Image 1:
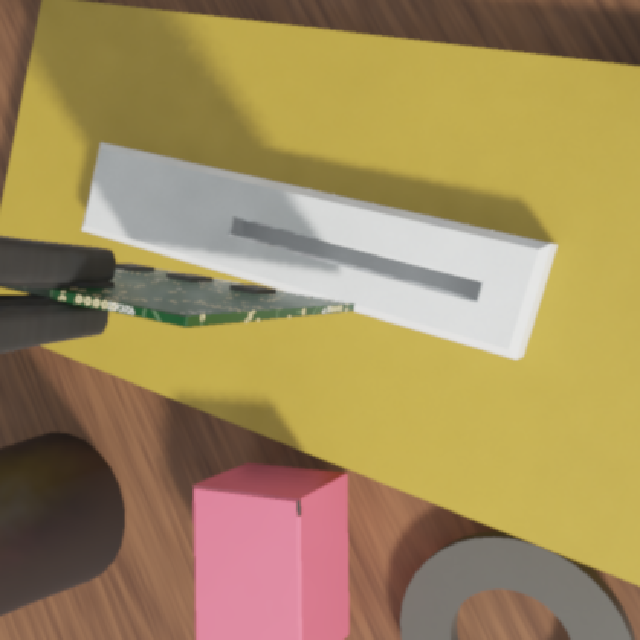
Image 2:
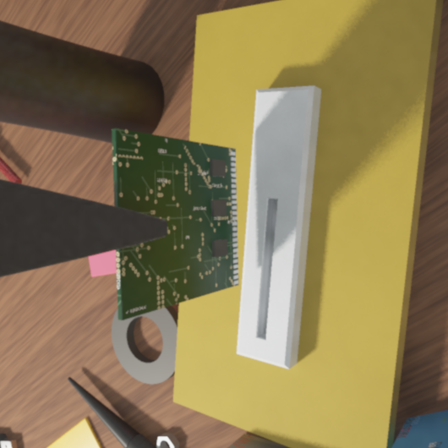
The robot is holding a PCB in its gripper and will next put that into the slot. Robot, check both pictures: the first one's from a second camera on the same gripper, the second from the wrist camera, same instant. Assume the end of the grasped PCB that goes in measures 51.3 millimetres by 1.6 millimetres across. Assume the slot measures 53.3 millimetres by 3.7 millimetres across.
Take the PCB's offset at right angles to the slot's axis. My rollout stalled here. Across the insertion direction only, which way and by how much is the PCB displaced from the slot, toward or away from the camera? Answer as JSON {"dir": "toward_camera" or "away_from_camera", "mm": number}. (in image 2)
{"dir": "away_from_camera", "mm": 6.0}

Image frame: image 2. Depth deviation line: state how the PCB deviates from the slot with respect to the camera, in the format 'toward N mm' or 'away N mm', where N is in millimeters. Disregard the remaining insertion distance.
away 6.0 mm

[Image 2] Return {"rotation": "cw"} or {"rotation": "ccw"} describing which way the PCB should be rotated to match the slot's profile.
{"rotation": "cw"}

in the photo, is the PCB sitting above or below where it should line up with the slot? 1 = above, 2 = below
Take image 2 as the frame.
1
